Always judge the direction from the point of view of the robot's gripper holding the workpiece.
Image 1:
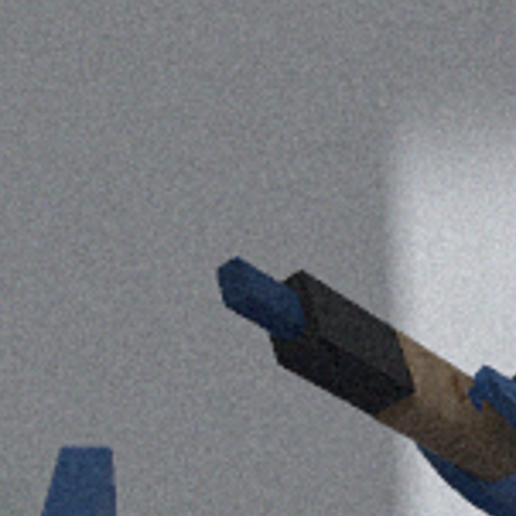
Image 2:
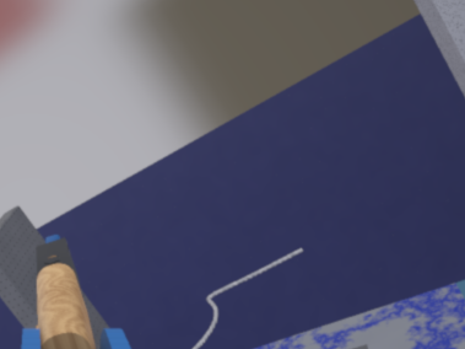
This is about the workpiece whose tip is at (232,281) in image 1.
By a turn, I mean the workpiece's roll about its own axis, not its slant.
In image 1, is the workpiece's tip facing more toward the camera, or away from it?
Toward
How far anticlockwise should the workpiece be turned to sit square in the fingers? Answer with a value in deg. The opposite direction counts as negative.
-18.3
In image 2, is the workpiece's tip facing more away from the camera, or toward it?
Away
